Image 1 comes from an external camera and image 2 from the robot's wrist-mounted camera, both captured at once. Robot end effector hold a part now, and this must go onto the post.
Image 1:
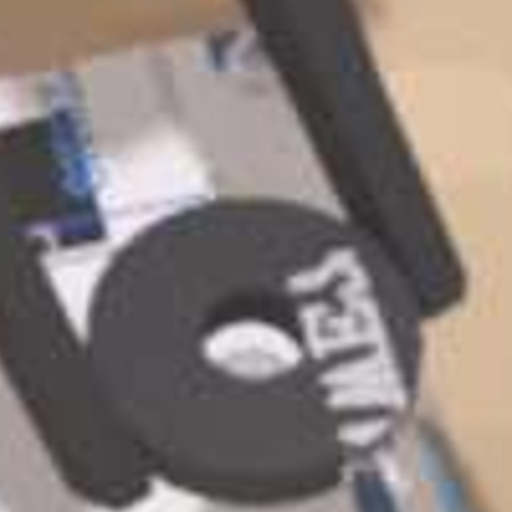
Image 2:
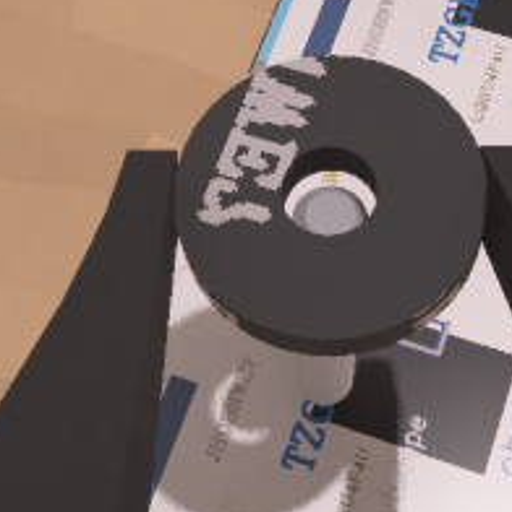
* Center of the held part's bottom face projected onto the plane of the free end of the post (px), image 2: (330, 216)
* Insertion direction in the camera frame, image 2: [0.03, 0.43, 0.90]
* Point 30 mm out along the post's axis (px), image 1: (257, 159)
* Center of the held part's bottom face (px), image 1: (250, 368)
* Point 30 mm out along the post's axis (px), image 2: (336, 43)
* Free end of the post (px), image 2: (330, 214)
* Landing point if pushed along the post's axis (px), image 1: (250, 373)
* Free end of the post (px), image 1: (252, 374)
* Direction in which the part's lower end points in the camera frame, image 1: [-0.01, 0.55, 0.83]
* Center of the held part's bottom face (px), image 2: (330, 213)
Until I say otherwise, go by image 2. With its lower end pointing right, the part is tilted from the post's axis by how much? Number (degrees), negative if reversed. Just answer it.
2.7
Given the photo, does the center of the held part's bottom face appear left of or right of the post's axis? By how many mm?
0 mm
